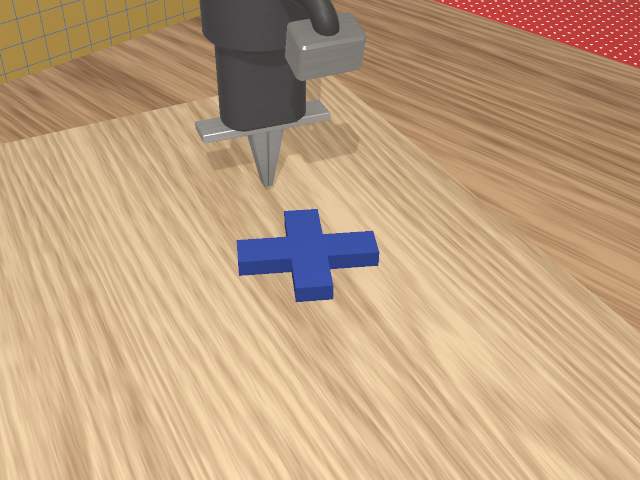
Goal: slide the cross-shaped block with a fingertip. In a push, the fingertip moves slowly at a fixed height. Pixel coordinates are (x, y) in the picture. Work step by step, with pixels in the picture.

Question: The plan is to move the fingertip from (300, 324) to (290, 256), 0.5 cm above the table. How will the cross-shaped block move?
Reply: Center of mass: (307, 252)
Looking along the push, its line passes 1.1 cm left of the center of mass.
Pushing on the left turns it clockwise.
Answer: It slides, and turns clockwise by about 20° (seen from above).
